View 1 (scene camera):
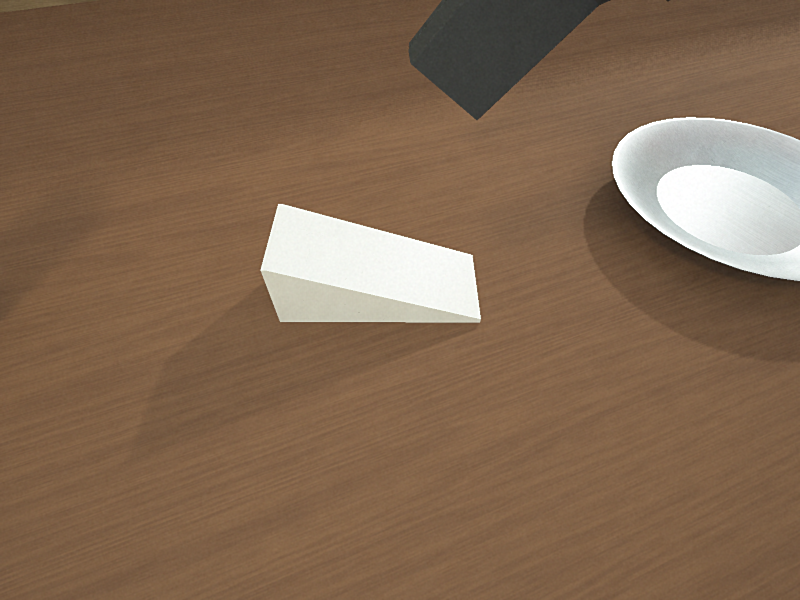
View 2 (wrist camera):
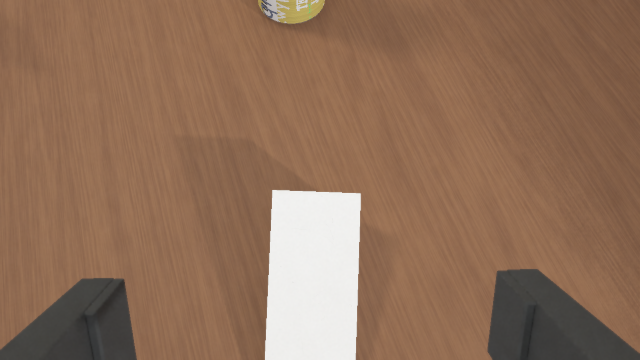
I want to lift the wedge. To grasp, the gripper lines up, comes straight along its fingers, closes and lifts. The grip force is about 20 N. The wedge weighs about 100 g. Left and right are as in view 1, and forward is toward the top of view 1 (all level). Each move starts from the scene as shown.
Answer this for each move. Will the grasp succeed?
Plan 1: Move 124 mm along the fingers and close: Yes
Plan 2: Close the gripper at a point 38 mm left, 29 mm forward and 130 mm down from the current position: No
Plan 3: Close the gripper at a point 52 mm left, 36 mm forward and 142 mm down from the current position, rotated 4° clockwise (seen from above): No
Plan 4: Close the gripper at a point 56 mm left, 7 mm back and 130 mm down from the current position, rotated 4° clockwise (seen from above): Yes
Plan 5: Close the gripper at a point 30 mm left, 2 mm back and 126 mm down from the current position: Yes
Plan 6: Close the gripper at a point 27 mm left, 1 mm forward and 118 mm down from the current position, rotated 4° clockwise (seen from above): Yes
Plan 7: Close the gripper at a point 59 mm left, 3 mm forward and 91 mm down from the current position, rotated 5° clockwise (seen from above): No
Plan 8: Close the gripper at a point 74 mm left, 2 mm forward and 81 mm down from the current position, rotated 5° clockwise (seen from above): No
